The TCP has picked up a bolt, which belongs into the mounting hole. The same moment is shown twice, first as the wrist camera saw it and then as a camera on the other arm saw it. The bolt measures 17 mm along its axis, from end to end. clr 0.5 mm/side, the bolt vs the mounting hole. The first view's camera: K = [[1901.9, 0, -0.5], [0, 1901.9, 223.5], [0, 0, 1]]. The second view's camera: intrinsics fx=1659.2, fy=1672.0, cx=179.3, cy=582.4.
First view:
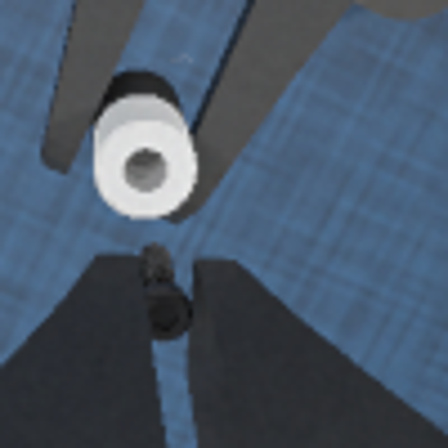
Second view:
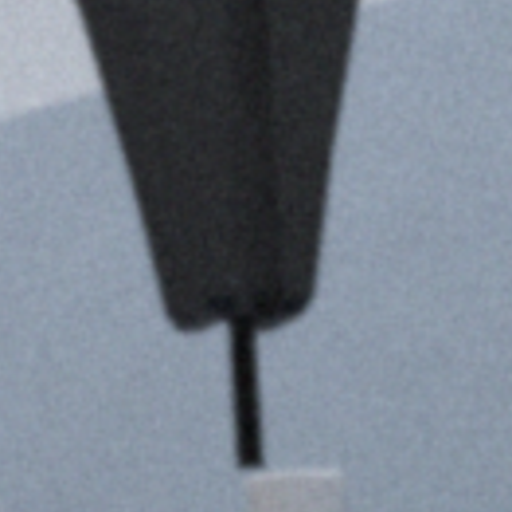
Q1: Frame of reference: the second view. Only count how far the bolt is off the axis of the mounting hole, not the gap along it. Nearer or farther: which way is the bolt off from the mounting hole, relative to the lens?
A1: Farther
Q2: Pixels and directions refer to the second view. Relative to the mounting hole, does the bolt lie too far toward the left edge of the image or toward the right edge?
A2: It lies too far toward the left edge.
